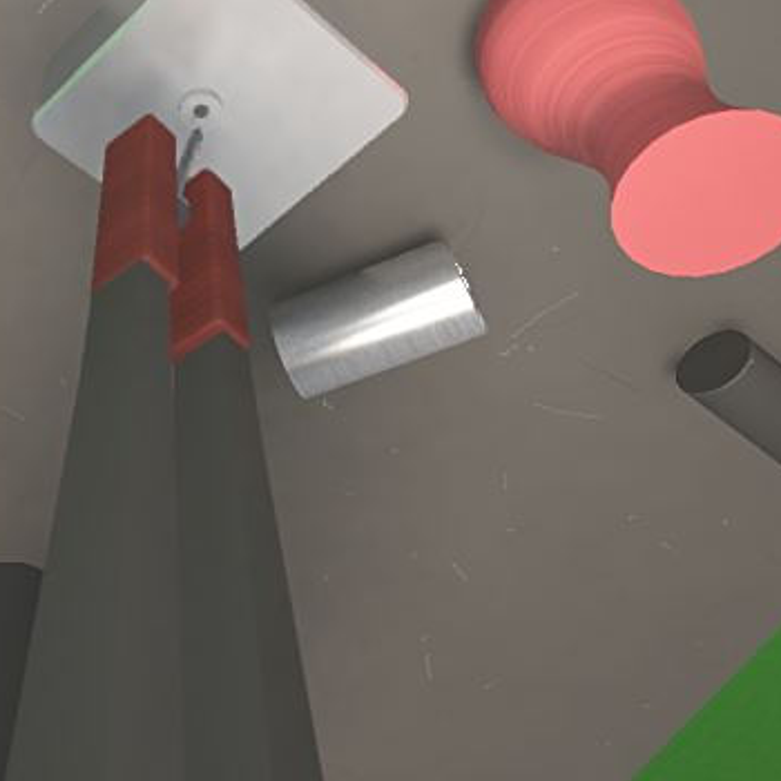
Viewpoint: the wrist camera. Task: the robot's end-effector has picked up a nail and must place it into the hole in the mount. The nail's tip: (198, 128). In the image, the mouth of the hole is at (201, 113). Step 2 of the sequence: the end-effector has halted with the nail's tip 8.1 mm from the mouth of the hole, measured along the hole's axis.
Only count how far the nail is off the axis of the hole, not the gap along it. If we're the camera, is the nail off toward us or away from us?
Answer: toward us

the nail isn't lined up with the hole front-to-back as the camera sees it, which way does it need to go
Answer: back, away from the camera

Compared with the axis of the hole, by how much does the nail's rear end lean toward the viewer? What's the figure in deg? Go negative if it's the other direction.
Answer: +11.4
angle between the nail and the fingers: 14.3°
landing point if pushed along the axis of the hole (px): (197, 110)
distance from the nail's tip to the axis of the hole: 1.2 mm
